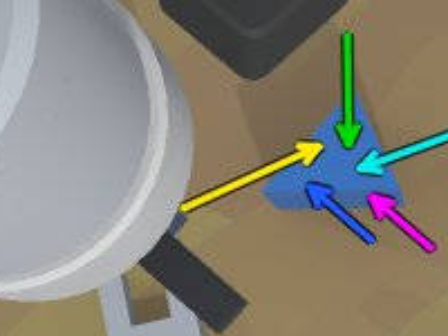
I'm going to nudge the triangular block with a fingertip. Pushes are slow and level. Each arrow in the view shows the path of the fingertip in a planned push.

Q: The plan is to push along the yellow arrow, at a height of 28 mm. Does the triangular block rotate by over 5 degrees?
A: No
